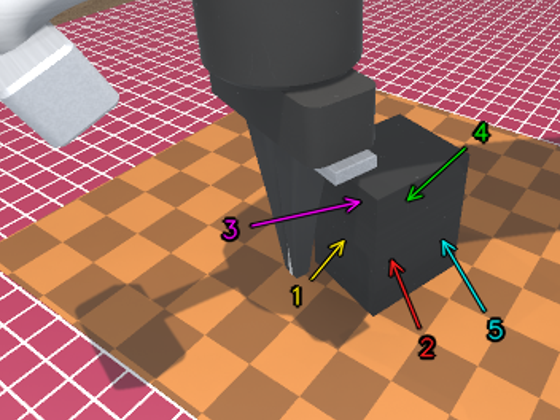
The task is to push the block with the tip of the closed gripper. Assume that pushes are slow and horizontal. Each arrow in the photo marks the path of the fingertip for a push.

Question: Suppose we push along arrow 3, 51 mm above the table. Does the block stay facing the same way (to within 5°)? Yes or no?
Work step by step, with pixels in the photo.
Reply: The push goes from (251, 225) to (358, 202).
In the photo, it goes mostly right.
The center of mass is at (387, 211). Projected to the push's height, it's at (387, 196).
The push's line passes through the center of mass.
Pushing right, through the center of mass, slides it with almost no turn.
Answer: Yes
